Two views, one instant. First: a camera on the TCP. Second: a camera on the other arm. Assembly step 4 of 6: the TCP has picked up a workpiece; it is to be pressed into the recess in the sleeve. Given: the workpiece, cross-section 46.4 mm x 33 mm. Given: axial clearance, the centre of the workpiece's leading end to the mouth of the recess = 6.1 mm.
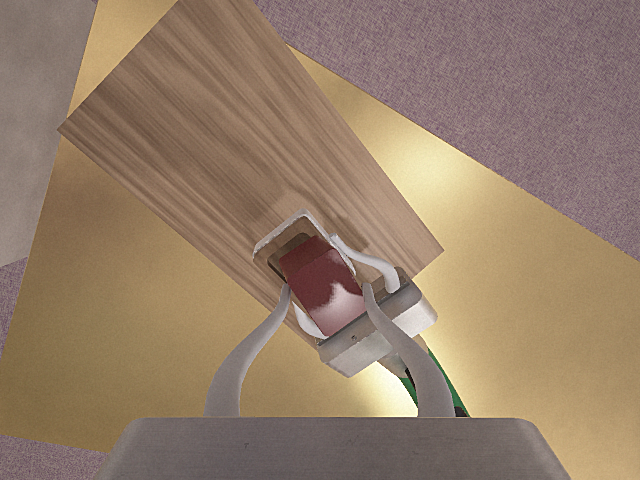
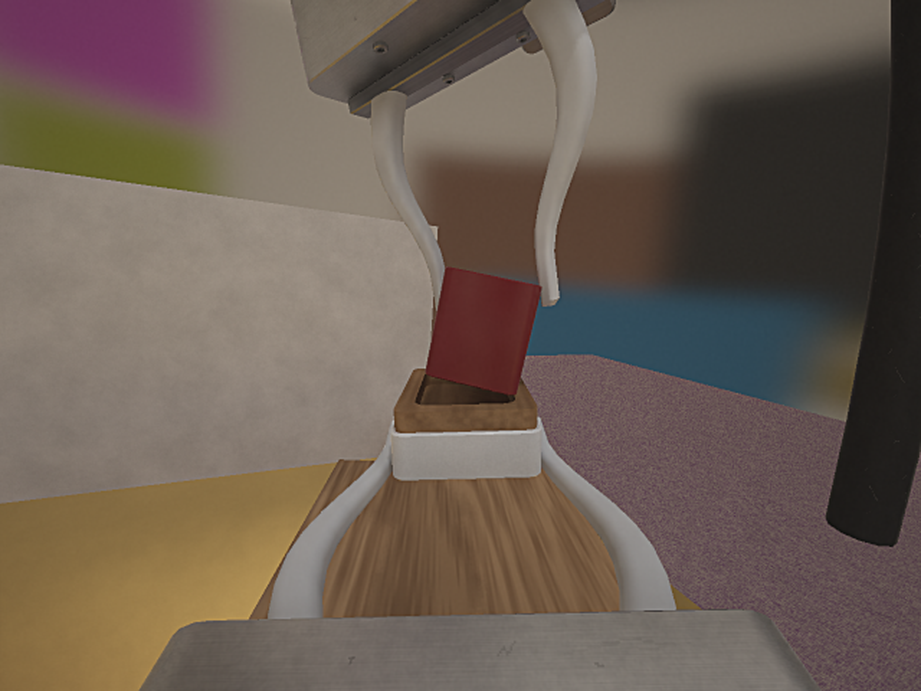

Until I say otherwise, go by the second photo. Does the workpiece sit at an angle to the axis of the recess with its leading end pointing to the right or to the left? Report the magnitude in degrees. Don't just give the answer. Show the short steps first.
Leading end at (476, 371)
30 mm back along its center line: (492, 297)
If it were straight, that would be at (474, 295)
The difference has a component of 17.9 px to the right
At about 2.6 px/mm, that's 17.9 / 2.6 = 6.9 mm
Its back end leans asin(6.9 / 30) = 13° that way, so its leading end points to the left
Answer: 13 degrees left

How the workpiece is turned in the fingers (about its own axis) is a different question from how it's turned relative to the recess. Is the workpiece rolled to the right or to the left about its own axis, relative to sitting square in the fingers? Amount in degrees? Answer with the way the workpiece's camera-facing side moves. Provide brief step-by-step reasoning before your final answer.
Across its leading end, its midline runs from (437, 362) to (516, 381)
Square in the fingers, that would run from (446, 360) to (510, 384)
So it's rolled about 30° to the right
Answer: 30 degrees right

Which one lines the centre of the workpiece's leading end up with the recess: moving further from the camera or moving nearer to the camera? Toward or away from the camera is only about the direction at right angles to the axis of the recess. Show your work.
The second photo: leading end at (476, 371), recess at (464, 384)
The first photo: leading end at (314, 272), recess at (306, 269)
Let g be the gap along the axis, d the offset away from the second photo's camera, and s the offset to the right in the second photo
s ≈ 4.8 mm
In the second photo it looks 5.0 mm out along the axis: 0.96 g + 0.27 d = 5.0
In the first photo it looks 2.7 mm out along the axis: 0.46 g - 0.74 d - 0.49 s = 2.7
Solving: g = 6.1 mm, d = -3.1 mm
Answer: further

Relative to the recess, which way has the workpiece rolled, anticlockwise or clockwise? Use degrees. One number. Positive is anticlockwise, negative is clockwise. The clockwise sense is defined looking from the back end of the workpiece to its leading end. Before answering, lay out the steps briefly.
Across its leading end, its midline runs from (437, 362) to (516, 381)
Matched to the recess, that would run from (436, 363) to (515, 379)
So it's rolled about 9° clockwise
Answer: -9
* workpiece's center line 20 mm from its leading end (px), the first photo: (322, 283)
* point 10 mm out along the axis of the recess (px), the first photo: (306, 276)
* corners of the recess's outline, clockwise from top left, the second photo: (425, 371), (502, 369), (517, 403), (413, 405)
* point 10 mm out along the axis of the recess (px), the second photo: (463, 360)
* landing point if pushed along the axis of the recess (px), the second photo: (476, 386)
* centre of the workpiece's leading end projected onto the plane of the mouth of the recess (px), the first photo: (313, 268)
